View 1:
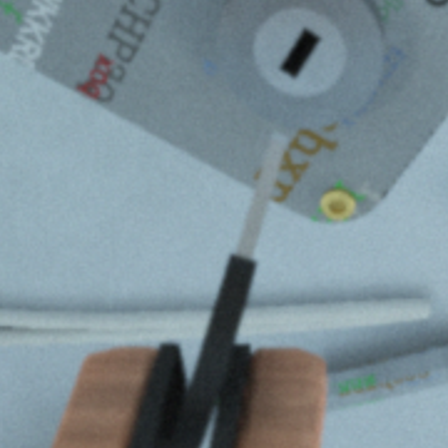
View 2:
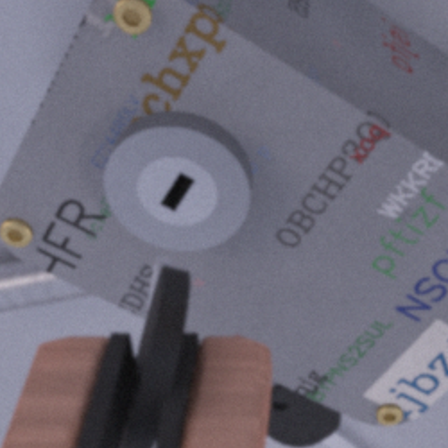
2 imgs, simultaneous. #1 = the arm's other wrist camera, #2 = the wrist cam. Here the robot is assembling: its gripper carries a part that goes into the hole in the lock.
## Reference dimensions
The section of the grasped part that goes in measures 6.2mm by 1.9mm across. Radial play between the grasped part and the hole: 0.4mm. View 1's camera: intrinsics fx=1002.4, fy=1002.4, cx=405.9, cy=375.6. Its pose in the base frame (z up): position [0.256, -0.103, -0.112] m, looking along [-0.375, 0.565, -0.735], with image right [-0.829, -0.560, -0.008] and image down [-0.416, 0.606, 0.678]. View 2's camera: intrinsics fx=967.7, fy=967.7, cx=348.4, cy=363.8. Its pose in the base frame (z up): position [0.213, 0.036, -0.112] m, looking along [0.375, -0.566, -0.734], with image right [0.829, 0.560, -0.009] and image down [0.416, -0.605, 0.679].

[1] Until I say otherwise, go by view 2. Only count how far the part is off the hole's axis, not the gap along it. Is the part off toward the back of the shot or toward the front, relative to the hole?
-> Toward the front
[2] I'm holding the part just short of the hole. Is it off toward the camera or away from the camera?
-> It's off toward the camera.
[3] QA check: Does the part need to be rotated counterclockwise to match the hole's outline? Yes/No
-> No
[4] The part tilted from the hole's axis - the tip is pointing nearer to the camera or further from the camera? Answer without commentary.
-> Further
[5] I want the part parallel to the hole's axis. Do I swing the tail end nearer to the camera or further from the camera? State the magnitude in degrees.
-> 18° further
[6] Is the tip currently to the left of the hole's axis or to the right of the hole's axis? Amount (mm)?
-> 0 mm
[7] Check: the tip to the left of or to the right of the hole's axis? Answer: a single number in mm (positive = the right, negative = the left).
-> 0
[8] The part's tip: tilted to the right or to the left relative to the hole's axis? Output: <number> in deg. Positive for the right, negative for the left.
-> -3
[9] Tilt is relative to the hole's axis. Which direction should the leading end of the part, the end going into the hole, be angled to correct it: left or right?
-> right
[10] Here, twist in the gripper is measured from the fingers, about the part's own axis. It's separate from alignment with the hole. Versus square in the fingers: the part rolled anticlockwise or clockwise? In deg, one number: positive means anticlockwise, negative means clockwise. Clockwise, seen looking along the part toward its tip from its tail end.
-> -19
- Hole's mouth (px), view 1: (300, 53)
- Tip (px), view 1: (278, 139)
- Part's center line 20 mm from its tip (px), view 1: (238, 272)
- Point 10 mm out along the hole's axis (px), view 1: (293, 88)
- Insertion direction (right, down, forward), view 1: [0.01, -0.68, 0.73]
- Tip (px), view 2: (162, 263)
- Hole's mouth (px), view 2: (177, 192)
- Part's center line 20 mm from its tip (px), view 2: (156, 323)
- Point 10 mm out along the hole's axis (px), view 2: (167, 229)
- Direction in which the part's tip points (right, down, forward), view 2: [-0.14, -0.45, 0.88]
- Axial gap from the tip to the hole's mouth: 20 mm
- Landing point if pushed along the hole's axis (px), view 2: (182, 184)
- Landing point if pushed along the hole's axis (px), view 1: (294, 63)
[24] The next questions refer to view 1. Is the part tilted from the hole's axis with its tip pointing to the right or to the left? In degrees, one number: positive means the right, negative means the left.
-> +4
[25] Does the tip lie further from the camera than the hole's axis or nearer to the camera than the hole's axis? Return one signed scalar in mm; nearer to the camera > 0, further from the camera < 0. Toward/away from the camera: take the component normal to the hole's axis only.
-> -2
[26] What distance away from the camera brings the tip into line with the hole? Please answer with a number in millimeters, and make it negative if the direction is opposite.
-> -2
